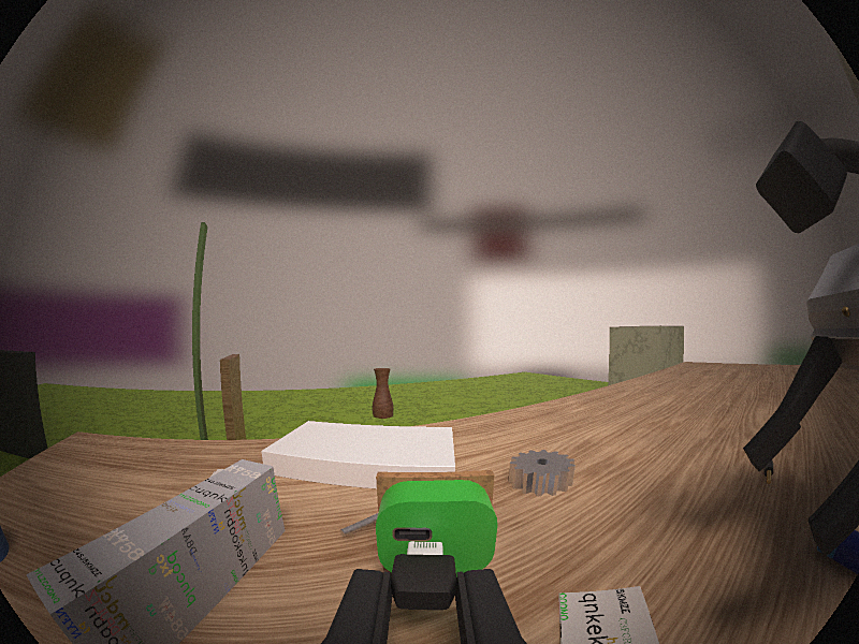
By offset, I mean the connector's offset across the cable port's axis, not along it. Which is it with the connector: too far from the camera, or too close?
Too far from the camera, 1.9 mm.
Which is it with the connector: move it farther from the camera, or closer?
Move it closer to the camera, 1.9 mm.
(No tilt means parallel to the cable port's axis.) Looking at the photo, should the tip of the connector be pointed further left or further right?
It should be pointed further left.
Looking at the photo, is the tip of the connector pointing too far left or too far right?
It's pointing too far right.
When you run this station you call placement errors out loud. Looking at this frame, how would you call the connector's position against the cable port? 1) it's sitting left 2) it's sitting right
2
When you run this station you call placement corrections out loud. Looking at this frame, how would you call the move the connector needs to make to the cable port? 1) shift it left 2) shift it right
1
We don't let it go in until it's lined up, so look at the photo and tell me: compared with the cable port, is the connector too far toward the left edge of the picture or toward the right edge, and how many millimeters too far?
Toward the right edge, 4.6 mm
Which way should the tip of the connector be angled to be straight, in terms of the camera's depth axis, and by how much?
Toward the camera, 3°
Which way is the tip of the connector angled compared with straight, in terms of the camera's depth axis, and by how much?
Away from the camera, 3°
